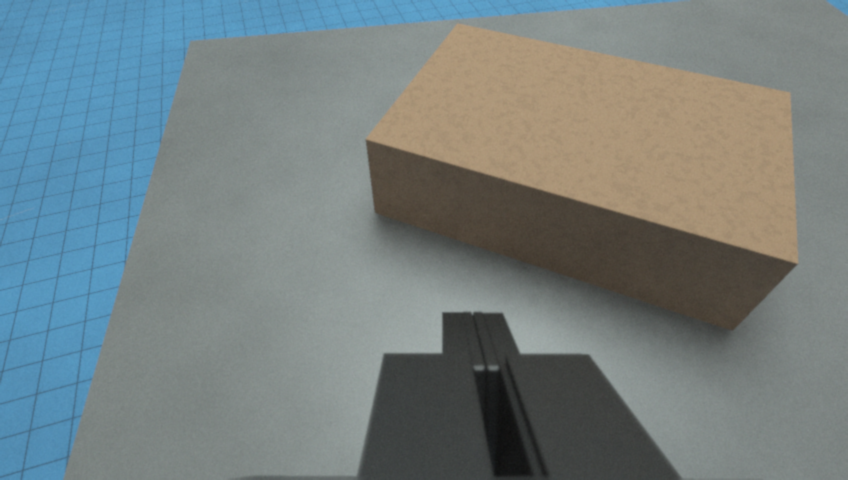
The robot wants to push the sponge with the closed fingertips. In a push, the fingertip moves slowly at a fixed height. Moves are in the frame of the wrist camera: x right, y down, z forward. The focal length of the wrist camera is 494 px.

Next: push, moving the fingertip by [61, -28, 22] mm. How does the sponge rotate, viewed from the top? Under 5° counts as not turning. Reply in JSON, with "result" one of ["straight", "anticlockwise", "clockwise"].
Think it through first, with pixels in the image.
The push goes from [471, 358] to [681, 242].
In the image, it goes mostly right.
The center of mass is at [575, 154]. Projected to the push's height, it's at [571, 165].
The push's line passes below the center of mass.
Pushing right, below the center of mass, turns it counterclockwise.
Answer: {"result": "anticlockwise"}
